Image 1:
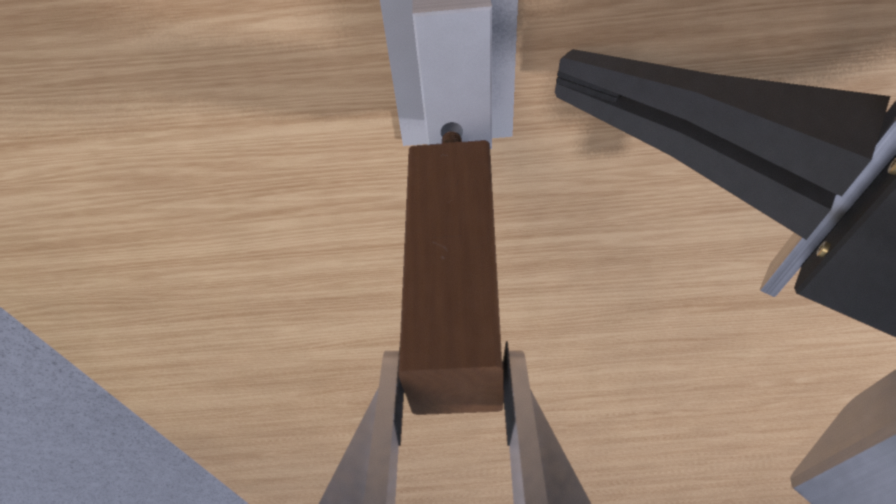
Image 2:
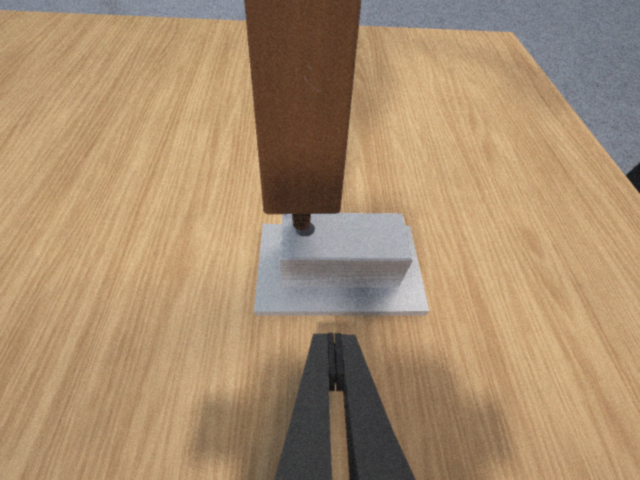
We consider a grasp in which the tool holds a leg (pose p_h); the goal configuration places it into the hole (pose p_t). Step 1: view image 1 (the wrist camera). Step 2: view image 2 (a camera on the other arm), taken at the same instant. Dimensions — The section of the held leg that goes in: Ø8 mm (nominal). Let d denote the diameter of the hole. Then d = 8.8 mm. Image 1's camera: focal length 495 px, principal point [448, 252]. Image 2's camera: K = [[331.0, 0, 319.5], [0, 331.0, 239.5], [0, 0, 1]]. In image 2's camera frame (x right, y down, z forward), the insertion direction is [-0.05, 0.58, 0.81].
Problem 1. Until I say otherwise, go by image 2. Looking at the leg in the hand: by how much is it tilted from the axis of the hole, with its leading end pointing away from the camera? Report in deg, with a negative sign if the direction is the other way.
-3
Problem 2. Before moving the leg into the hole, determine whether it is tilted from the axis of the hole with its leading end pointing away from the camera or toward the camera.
Toward
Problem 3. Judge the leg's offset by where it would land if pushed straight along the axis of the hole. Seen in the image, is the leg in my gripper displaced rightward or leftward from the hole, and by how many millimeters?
Leftward, 2 mm
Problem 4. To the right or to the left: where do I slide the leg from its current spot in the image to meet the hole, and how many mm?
To the right, 2 mm
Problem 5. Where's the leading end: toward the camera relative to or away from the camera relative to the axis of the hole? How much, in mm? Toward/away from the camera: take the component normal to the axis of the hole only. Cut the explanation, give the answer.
0 mm
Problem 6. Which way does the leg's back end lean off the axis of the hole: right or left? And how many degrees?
0 degrees
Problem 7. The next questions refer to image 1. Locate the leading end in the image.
[451, 139]
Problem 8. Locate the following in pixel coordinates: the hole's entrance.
[451, 131]
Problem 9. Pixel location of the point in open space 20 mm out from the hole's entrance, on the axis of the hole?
[454, 164]
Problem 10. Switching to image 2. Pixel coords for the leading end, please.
[301, 224]
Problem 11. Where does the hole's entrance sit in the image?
[305, 228]
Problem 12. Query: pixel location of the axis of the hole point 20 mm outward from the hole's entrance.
[305, 197]
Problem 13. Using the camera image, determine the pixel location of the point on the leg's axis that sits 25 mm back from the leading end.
[301, 179]
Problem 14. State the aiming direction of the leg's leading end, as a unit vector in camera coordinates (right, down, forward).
[-0.05, 0.62, 0.78]
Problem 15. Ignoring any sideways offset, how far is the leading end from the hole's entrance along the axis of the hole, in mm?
3 mm
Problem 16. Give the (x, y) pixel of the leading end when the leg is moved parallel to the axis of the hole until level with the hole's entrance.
[301, 228]
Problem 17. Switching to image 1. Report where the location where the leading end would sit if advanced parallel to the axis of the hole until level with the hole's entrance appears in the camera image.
[451, 135]
